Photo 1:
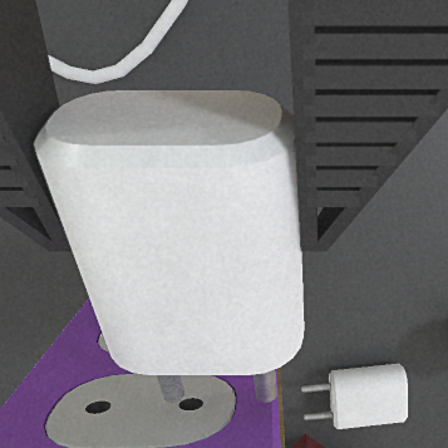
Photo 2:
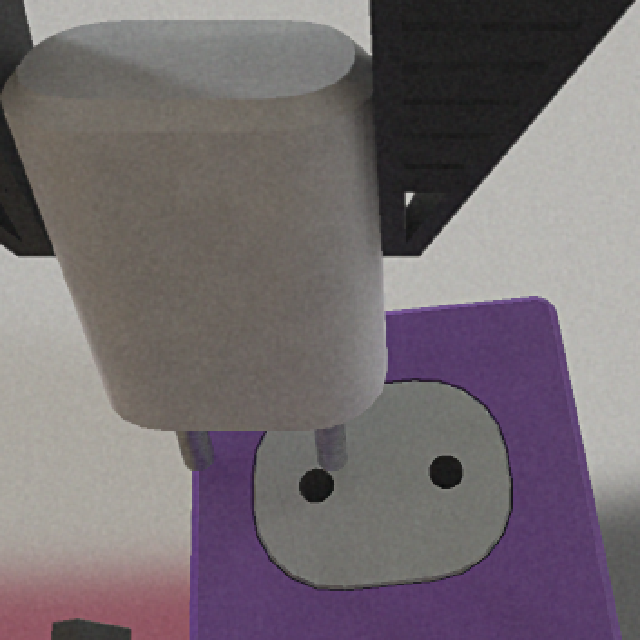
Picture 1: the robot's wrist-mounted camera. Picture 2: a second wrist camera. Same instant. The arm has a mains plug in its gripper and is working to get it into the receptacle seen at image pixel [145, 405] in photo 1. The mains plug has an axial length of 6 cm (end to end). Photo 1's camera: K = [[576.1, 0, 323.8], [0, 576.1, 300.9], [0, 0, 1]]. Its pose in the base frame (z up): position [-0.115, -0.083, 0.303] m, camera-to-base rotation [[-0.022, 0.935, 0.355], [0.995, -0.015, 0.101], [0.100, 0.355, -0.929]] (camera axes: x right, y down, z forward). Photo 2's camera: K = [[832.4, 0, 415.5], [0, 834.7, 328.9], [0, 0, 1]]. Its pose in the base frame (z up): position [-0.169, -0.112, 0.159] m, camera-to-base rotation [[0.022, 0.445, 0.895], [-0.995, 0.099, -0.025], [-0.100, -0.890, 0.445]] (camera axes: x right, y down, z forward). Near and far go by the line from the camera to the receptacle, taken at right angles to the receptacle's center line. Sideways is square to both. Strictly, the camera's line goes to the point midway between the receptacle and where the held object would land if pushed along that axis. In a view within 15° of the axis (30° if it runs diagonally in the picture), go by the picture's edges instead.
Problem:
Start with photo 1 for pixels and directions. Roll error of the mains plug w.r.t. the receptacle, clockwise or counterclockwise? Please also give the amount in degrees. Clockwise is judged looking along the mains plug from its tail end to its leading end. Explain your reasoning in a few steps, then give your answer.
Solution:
Across its leading end, its midline runs from (164, 395) to (276, 395)
Matched to the receptacle, that would run from (163, 399) to (276, 391)
So it's rolled about 6° clockwise
Answer: 6 deg clockwise
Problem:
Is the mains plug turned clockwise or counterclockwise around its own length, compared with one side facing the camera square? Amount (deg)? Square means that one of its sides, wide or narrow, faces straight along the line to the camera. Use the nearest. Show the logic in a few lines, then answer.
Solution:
Across its leading end, its midline runs from (164, 395) to (276, 395)
Square to the camera, that would run from (163, 408) to (275, 383)
So it's rolled about 16° clockwise
Answer: 16 deg clockwise
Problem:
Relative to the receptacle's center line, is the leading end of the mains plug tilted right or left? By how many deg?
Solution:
7 deg right
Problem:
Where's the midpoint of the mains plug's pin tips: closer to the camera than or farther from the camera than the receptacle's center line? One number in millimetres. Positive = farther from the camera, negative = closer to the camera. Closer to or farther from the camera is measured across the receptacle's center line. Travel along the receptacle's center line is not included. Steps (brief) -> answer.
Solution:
Photo 1: leading end at (220, 395), receptacle at (145, 405)
Photo 2: leading end at (266, 461), receptacle at (381, 478)
Let g be the gap along the axis, d the offset away from photo 1's camera, and s the offset to the right in photo 1
s ≈ 15.3 mm
In photo 1 it looks -0.2 mm out along the axis: 0.87 g + 0.5 d - 0.03 s = -0.2
In photo 2 it looks 5.9 mm out along the axis: 0.29 g - 0.96 d - 0.04 s = 5.9
Solving: g = 3.6 mm, d = -5.7 mm
Answer: -5.7
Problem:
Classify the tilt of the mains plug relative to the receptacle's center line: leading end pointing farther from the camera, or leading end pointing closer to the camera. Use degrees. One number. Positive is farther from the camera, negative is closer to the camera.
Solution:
20
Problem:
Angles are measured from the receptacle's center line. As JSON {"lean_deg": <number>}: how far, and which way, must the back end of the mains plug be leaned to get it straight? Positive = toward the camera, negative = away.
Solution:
{"lean_deg": -20}
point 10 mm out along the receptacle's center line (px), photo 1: (140, 363)
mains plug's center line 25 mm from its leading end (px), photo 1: (203, 306)
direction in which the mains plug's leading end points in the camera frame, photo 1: [0.00, 0.74, 0.67]
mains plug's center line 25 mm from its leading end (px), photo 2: (242, 332)
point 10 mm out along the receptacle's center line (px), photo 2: (377, 457)
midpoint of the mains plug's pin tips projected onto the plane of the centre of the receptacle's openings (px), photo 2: (271, 468)
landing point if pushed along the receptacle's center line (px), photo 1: (221, 411)
